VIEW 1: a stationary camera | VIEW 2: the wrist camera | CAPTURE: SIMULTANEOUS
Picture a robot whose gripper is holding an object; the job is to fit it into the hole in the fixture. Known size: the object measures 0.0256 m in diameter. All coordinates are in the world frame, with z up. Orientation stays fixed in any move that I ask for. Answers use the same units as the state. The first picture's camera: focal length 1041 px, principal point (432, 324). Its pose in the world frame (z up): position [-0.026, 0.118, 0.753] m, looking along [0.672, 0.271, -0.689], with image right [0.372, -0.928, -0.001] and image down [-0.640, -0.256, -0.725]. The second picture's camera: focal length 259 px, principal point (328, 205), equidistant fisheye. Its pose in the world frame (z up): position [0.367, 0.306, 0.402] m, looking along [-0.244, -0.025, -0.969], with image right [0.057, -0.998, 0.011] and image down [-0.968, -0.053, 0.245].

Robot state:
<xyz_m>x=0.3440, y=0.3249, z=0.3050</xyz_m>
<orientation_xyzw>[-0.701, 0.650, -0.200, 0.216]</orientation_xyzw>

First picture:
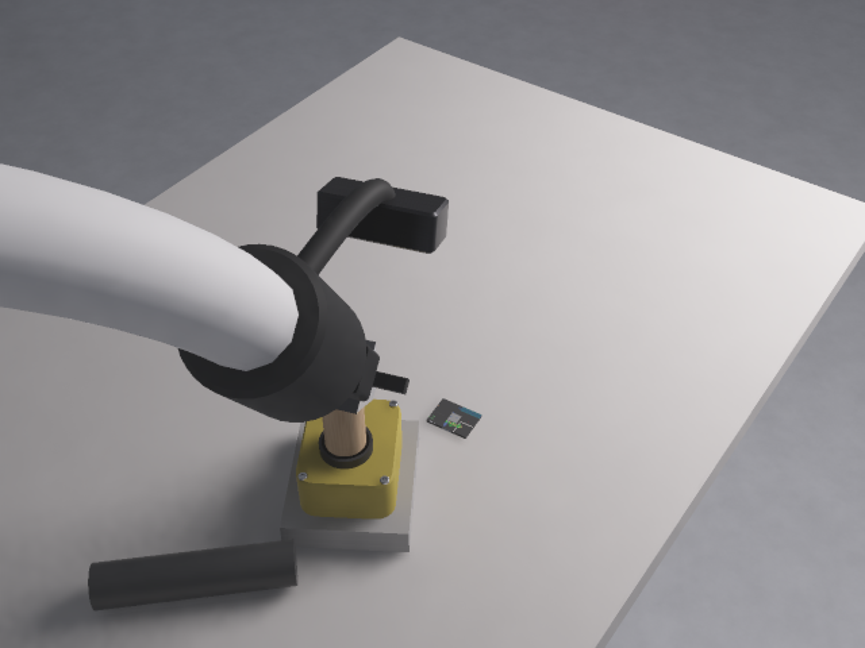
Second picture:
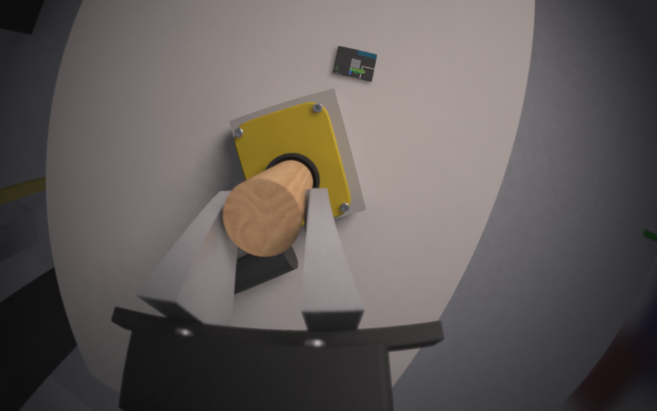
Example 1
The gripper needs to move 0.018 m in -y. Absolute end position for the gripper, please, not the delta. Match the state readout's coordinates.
x=0.3440, y=0.3069, z=0.3050
